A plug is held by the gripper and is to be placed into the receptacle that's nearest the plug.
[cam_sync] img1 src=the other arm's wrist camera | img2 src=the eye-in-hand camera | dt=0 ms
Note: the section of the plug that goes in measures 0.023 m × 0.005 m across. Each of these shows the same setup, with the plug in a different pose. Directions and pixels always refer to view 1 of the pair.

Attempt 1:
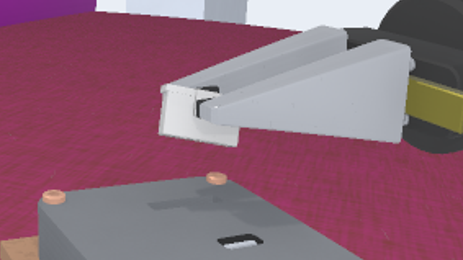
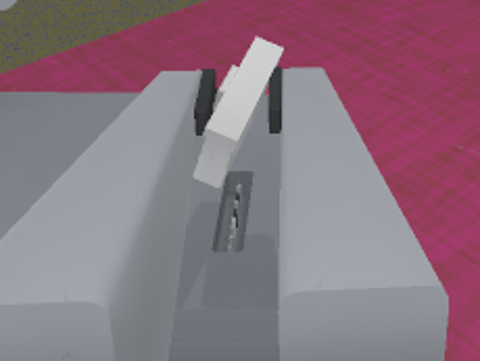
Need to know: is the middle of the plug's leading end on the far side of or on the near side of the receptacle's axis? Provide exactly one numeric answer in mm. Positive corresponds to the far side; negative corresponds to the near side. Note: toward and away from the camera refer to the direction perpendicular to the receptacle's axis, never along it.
1.5
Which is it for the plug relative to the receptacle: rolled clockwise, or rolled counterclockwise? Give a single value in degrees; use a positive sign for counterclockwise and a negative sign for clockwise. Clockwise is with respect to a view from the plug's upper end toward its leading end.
-13
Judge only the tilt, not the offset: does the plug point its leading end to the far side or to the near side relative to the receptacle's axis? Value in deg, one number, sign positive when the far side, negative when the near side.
-21
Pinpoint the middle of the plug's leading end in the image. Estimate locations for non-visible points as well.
(198, 140)
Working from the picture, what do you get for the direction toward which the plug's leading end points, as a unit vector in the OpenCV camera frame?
[-0.13, 0.99, 0.04]

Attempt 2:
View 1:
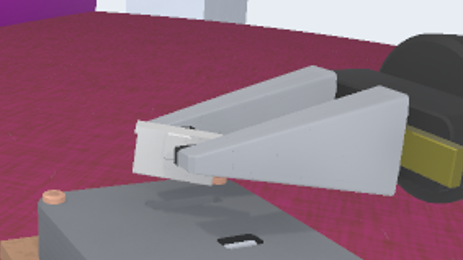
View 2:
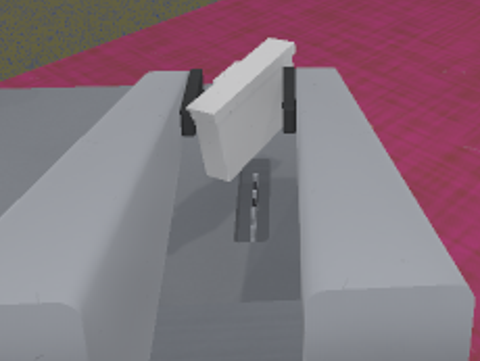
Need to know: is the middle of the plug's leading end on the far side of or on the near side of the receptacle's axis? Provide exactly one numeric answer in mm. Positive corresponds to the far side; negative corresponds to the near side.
-2.1
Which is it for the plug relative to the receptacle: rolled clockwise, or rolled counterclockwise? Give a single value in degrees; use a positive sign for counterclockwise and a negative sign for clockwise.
-32
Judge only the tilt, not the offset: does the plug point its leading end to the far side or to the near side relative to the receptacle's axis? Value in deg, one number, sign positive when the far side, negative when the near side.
4
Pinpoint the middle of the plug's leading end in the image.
(172, 176)
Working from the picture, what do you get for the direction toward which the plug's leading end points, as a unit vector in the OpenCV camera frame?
[-0.10, 0.88, 0.47]
